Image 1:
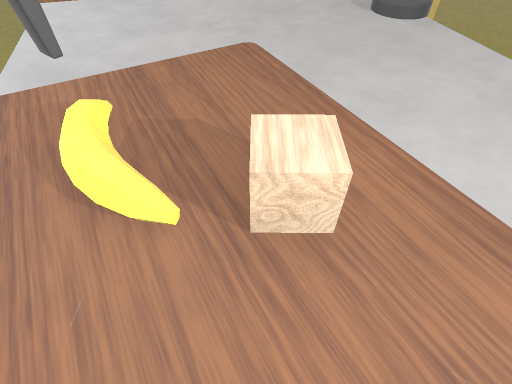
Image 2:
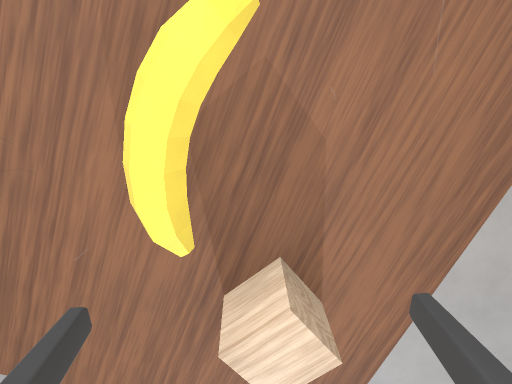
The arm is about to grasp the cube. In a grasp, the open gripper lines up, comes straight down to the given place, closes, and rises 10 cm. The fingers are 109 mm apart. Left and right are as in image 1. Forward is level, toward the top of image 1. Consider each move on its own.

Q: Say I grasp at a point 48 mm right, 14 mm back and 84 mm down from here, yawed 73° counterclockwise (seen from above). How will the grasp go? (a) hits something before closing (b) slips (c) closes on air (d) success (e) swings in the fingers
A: a

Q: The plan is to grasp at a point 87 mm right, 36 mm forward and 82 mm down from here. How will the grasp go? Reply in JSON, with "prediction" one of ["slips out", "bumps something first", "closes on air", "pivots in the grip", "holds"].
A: {"prediction": "bumps something first"}

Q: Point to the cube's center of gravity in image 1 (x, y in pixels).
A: (292, 174)

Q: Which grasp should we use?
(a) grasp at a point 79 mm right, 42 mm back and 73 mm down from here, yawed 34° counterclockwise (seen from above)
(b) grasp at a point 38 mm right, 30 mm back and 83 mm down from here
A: (a)

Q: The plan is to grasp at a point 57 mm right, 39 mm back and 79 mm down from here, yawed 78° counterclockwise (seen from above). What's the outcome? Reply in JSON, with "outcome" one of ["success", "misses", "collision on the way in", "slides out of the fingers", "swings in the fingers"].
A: {"outcome": "slides out of the fingers"}

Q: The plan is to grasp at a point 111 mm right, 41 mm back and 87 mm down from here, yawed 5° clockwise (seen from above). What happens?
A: It slips out as the fingers close.

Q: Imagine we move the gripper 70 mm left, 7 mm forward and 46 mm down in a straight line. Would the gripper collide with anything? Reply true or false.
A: false

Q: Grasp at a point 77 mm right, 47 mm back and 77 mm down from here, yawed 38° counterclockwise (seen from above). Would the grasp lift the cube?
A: Yes.

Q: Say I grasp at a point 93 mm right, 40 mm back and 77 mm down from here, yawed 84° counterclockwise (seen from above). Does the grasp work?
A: No

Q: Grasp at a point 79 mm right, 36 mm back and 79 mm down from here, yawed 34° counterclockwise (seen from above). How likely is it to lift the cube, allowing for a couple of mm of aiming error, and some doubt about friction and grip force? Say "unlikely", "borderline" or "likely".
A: likely

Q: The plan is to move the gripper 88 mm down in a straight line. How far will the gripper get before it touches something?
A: About 75 mm

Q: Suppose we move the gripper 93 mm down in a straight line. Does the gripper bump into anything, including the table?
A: Yes.
